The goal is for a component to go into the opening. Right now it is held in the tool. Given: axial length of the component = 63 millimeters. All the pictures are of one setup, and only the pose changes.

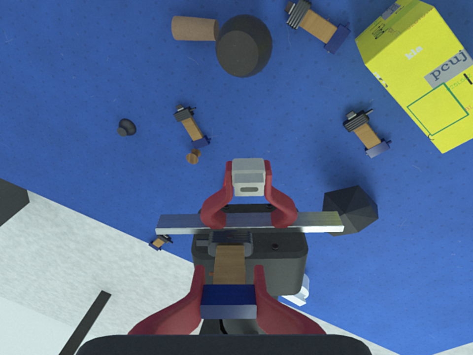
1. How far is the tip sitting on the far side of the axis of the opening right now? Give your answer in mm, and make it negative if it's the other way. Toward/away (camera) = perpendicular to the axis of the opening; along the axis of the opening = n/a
32.5
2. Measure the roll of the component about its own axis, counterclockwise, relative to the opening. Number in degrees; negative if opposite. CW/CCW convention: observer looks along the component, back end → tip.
-2
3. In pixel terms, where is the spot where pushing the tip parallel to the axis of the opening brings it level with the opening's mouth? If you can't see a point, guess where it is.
x=231, y=228
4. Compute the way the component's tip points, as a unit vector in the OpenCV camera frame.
[0.00, -0.34, 0.94]

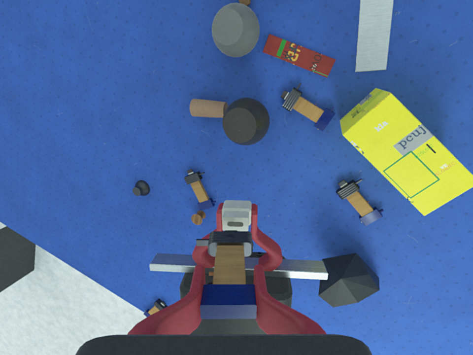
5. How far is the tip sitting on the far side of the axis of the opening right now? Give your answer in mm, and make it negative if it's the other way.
3.4
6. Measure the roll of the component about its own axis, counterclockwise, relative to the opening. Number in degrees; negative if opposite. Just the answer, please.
0
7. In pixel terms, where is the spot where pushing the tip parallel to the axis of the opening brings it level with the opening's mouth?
x=231, y=228
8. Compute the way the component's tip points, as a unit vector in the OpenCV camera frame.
[0.00, -0.34, 0.94]

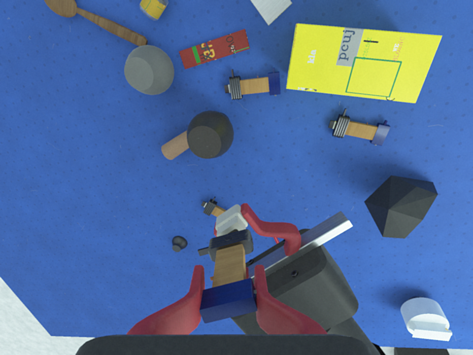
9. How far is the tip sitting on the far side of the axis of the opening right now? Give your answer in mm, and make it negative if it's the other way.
-0.1
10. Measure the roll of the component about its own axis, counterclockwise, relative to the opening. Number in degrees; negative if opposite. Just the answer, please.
-19
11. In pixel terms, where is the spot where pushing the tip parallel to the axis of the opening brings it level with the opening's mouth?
x=231, y=234
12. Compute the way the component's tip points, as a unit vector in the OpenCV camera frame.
[0.00, -0.30, 0.95]
